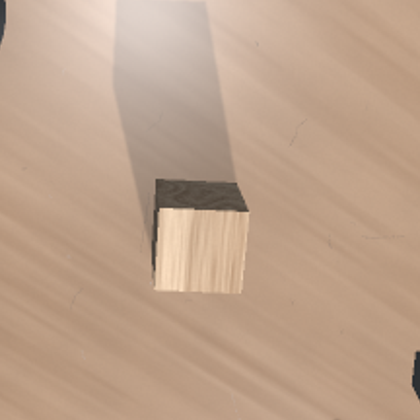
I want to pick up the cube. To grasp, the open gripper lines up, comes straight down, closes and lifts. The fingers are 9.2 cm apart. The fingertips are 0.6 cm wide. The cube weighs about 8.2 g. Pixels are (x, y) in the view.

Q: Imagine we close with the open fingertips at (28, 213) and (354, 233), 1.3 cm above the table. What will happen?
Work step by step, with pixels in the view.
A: Way in: clear.
The fingers overlap it by 1.1 cm from their tips.
Width at the pads: 2.3 cm
Once gripped, the pads press on it head-on.
Weight: about 8.2 g
Center of mass: (196, 234), 0.4 cm horizontally from the middle of where it's gripped
The pads can hold that.
Answer: It's held firmly, and lifts cleanly.
